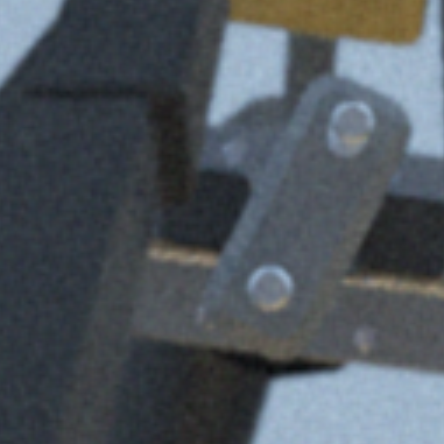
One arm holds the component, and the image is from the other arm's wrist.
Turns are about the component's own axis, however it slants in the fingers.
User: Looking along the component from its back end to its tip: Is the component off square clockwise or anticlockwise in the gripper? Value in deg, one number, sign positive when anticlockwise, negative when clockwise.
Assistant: 19
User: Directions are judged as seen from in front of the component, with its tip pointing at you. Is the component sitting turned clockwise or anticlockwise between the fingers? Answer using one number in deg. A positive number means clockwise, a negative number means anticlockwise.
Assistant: 19
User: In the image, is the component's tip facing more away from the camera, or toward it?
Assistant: toward
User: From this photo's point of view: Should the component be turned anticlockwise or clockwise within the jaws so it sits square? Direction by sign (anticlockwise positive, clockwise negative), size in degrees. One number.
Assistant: 19
